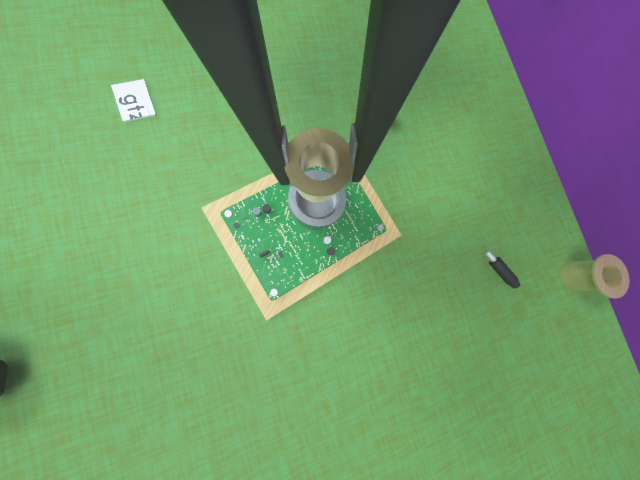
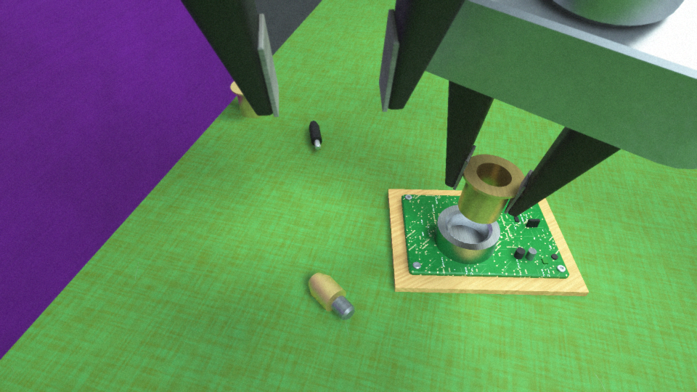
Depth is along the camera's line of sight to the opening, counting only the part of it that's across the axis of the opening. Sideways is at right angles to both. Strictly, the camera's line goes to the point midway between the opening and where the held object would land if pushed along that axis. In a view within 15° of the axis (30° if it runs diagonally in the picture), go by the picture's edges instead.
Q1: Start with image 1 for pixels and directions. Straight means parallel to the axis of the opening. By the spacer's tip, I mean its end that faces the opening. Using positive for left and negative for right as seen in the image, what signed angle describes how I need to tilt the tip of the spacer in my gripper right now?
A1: 4°
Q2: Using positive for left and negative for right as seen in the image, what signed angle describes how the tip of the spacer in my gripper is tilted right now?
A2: -4°
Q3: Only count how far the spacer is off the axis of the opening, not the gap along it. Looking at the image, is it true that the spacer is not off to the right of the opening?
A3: Yes
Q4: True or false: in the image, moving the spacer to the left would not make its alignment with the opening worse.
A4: False
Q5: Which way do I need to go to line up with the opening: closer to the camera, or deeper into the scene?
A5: Closer to the camera.
